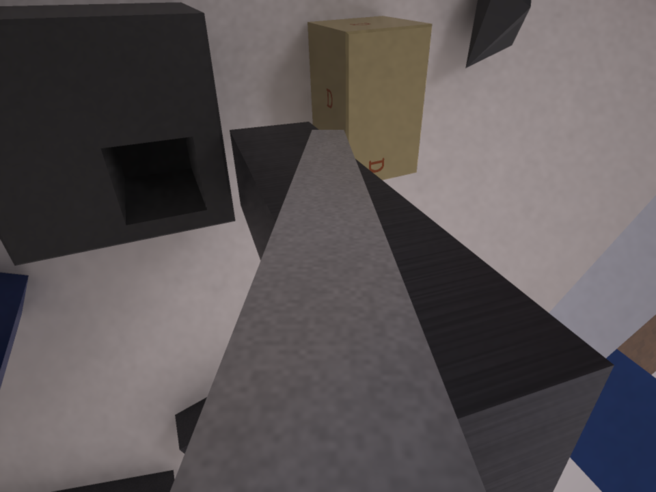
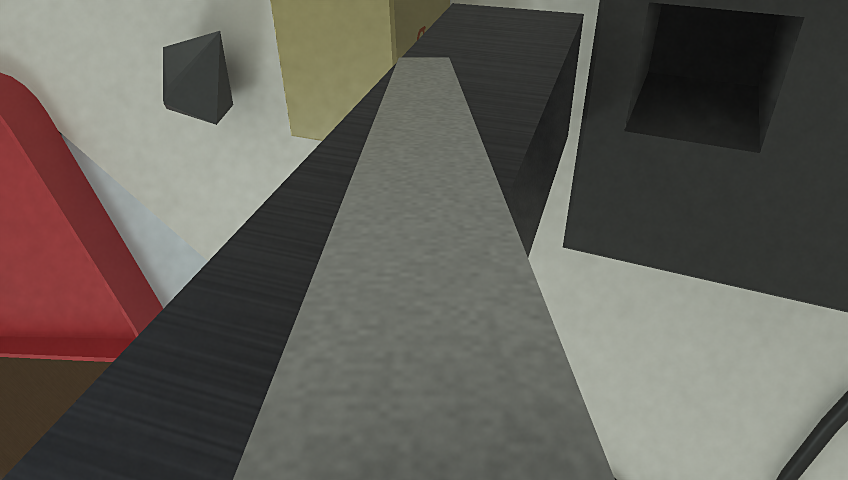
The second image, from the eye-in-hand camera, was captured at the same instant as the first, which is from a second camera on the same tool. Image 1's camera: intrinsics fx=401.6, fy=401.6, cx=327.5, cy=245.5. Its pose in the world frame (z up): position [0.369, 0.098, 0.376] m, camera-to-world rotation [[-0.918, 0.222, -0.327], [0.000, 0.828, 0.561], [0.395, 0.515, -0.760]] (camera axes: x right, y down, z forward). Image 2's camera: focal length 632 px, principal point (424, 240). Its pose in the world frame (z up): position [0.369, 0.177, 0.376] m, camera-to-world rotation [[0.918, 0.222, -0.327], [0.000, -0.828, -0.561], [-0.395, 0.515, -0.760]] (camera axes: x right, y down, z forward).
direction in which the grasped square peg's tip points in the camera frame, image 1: [-0.32, -0.48, 0.82]
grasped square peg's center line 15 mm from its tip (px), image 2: (490, 110)
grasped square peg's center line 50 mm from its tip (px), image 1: (334, 254)
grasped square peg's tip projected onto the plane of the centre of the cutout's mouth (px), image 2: (519, 64)
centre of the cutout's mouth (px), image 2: (705, 79)
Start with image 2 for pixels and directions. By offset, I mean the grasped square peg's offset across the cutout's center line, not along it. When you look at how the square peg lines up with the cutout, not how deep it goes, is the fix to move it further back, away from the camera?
No
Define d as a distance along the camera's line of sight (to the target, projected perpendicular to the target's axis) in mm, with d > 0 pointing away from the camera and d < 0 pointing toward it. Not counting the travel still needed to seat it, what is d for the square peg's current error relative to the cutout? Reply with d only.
11
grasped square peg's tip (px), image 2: (512, 71)
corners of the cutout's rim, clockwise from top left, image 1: (100, 148), (192, 136), (207, 209), (125, 225)
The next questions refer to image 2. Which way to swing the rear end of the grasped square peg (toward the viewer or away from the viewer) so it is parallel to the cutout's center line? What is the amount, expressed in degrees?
toward, 2°
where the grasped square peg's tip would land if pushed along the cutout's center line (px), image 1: (269, 158)
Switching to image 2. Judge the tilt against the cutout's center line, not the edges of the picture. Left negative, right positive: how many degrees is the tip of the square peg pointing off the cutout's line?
-5°
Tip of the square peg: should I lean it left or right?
Right.
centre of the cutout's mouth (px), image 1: (158, 182)
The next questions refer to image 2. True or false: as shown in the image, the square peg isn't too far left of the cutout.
False
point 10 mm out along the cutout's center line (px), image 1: (161, 198)
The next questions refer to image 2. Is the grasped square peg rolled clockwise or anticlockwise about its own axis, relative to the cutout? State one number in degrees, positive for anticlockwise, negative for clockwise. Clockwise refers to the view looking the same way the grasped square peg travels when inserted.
0
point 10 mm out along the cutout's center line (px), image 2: (701, 101)
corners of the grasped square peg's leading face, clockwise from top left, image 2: (452, 3), (584, 13), (568, 136), (452, 120)
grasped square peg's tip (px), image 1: (273, 164)
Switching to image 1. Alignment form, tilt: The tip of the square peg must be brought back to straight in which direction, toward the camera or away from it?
The tip must be brought back 5° toward the camera.
